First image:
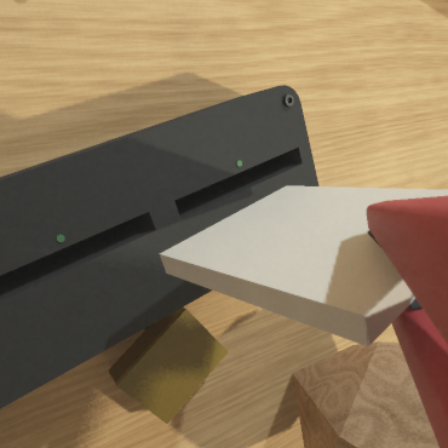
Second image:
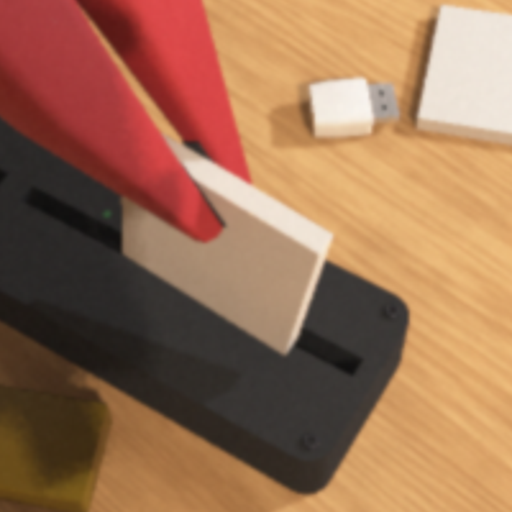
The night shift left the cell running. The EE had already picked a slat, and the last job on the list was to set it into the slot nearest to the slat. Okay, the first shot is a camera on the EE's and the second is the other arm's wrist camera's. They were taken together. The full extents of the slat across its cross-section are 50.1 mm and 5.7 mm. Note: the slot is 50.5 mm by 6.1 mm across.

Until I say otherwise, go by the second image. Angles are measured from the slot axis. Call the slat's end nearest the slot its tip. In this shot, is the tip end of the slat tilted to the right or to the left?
It's tilted to the left.

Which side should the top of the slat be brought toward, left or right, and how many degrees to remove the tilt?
Left, 6°

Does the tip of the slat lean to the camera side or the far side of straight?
It leans to the far side, by 6°.

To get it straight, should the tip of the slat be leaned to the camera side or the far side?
Lean it 6° to the camera side.

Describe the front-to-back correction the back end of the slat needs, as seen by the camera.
Leaning away from the camera

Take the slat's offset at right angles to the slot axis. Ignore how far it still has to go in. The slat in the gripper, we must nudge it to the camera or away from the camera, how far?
To the camera, 2.4 mm.

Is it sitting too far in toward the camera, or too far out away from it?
Too far out away from it

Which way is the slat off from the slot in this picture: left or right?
left

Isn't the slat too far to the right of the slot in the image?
No
